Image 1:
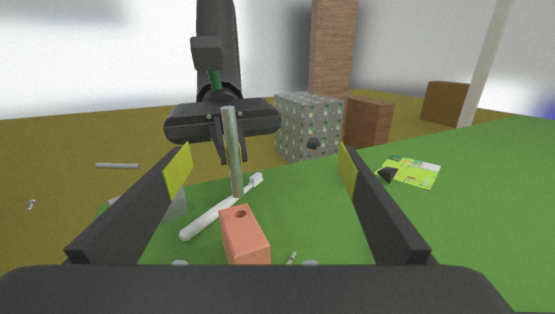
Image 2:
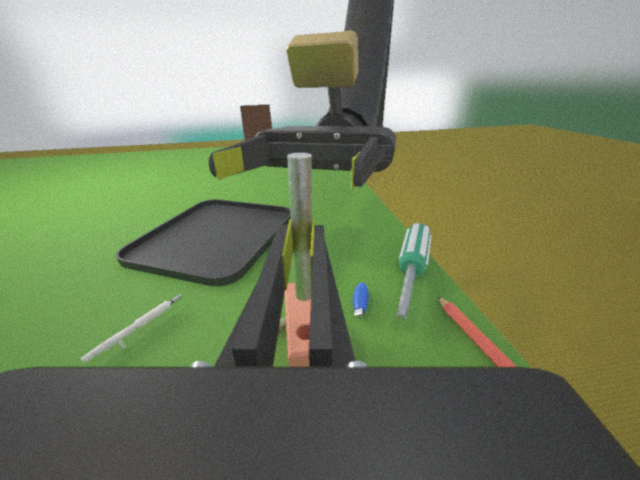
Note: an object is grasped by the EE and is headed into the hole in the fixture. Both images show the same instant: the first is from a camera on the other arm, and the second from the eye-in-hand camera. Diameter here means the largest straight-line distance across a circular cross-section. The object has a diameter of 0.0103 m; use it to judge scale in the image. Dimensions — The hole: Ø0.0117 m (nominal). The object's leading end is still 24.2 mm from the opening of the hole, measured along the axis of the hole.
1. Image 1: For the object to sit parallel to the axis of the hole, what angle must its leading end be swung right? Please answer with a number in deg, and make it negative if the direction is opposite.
-1

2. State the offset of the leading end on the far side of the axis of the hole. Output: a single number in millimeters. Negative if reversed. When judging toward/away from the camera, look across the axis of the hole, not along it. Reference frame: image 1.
-5

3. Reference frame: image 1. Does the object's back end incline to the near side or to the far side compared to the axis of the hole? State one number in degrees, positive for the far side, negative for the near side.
-1

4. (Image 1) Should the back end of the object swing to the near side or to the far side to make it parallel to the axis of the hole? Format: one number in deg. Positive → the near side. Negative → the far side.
-1
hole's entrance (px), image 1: [239, 213]
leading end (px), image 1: [238, 194]
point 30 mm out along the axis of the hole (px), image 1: [237, 186]
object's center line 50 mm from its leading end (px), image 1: [232, 142]
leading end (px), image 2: [304, 295]
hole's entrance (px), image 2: [306, 331]
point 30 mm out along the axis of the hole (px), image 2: [303, 293]
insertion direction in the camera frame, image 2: [0.02, 0.86, 0.51]
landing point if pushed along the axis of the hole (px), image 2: [306, 324]
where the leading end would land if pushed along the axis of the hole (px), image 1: [240, 216]
